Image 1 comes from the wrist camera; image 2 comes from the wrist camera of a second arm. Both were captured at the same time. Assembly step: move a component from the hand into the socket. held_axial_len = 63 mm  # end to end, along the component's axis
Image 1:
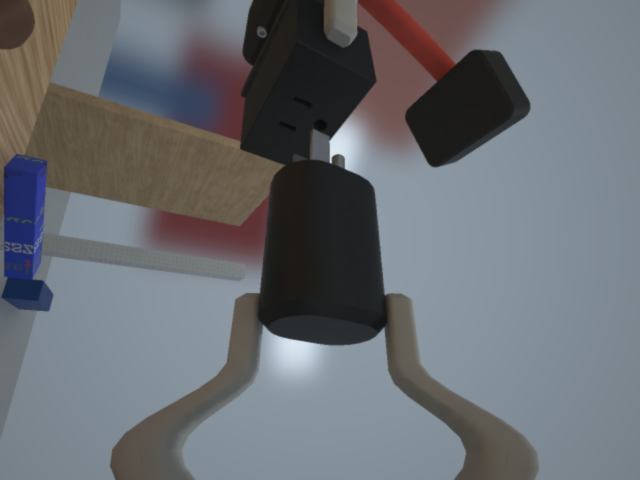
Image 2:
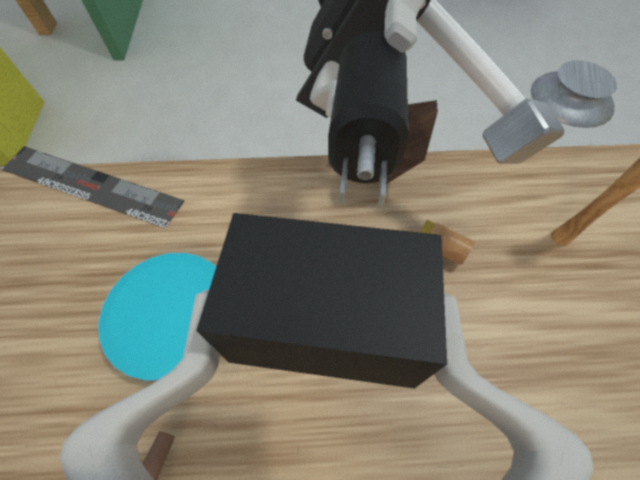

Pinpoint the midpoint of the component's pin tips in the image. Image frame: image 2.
(363, 189)

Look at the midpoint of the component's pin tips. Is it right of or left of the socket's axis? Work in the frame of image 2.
right

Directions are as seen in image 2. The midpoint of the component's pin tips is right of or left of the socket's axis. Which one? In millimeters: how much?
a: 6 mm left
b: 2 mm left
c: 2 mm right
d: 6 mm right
d

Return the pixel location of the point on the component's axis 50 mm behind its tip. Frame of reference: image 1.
(323, 285)

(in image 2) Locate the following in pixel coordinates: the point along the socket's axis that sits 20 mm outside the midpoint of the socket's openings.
(343, 194)

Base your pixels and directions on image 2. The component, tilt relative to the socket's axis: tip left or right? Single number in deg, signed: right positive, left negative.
0.8

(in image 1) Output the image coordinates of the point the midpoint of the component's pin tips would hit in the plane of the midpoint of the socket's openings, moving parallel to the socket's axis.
(321, 111)

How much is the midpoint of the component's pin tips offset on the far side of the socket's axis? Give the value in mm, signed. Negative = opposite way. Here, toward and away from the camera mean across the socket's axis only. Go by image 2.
-3

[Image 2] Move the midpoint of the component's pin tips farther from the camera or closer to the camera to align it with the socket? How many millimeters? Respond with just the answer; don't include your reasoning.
farther, 3 mm

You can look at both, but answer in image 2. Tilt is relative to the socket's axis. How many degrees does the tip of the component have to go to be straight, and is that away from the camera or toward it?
2.5°, away from the camera

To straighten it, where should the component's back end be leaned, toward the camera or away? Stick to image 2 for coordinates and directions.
It should be leaned toward the camera.

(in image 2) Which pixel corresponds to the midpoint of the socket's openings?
(336, 249)

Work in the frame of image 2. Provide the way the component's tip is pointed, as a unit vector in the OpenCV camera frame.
[-0.12, 0.83, -0.55]

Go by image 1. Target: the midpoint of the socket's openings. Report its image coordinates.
(306, 120)

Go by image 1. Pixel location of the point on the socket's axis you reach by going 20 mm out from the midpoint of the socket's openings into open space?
(307, 159)

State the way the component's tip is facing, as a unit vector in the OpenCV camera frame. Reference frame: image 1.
[0.01, -0.85, 0.52]

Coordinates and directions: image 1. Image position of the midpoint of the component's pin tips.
(323, 151)

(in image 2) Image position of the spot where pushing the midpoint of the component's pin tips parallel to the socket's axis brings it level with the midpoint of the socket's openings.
(358, 246)

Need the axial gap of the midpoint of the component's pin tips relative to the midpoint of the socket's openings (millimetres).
20 mm

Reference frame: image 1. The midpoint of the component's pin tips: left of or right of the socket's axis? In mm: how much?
right, 6 mm
